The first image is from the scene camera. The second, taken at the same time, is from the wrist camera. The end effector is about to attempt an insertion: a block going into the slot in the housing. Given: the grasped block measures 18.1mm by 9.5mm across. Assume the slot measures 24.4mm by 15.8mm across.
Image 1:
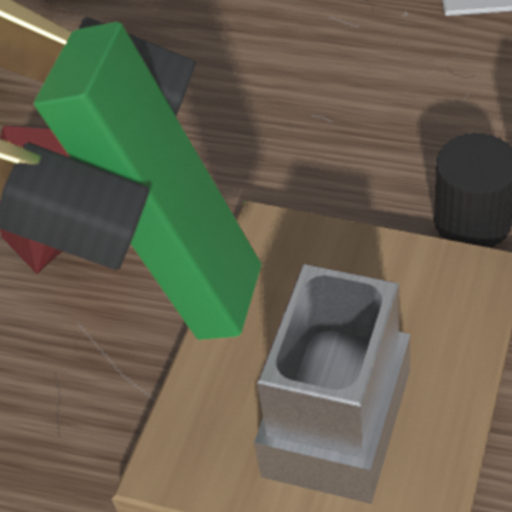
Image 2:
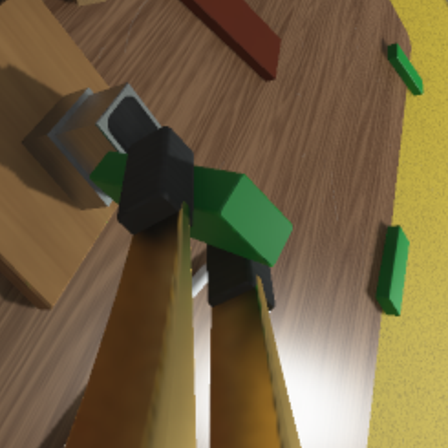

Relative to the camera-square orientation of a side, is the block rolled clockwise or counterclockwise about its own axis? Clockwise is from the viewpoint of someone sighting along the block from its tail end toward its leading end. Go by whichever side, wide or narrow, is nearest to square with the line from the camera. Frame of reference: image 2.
clockwise

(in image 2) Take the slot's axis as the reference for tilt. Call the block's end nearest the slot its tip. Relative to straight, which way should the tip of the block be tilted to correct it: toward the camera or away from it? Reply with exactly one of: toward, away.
toward

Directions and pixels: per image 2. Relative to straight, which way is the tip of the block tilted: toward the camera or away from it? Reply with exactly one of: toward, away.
away

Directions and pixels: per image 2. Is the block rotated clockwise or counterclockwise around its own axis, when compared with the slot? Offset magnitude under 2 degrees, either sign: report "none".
counterclockwise

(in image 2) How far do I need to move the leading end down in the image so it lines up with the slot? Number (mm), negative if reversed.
-12.3

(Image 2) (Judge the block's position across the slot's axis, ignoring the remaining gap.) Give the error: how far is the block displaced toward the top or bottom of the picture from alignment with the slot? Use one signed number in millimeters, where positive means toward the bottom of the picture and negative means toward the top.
+12.3 mm

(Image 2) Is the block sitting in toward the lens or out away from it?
in

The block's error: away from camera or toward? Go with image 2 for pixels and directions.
Toward the camera.

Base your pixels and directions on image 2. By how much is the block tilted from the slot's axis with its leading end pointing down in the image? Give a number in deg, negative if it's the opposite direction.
-10

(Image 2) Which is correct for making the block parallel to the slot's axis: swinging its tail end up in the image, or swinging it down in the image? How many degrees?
up, 10 degrees
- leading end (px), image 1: (230,301)
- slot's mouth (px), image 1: (330,330)
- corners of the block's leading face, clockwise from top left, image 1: (219,266), (263,262), (241,337), (195,341)
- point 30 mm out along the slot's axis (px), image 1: (321,228)
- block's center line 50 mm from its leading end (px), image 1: (101,99)
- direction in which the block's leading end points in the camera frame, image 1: [0.32, 0.66, 0.68]
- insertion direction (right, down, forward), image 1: [0.02, 0.62, 0.78]
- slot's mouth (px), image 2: (139,135)
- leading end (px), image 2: (120,183)
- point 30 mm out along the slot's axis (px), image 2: (213,118)
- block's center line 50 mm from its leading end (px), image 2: (233,214)
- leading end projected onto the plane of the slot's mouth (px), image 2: (110,184)
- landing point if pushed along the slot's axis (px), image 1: (232,314)

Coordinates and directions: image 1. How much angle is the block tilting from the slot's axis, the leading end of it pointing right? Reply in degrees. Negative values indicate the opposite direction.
16

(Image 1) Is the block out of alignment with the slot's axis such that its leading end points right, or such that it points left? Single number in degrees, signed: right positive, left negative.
16
